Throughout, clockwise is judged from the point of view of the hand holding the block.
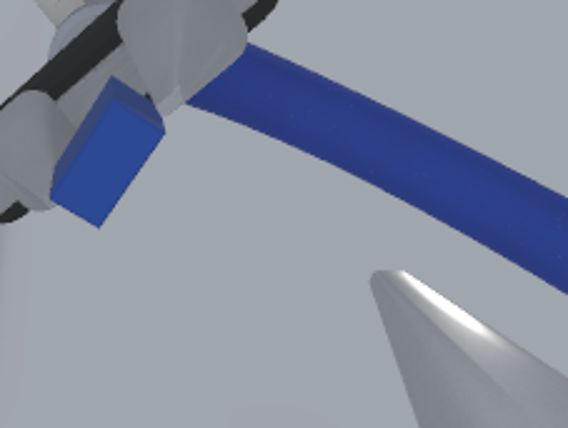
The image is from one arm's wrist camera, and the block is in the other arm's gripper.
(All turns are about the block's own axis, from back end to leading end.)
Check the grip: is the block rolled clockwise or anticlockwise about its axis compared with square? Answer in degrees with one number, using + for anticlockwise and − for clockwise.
-18

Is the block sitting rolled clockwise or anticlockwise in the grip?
Clockwise
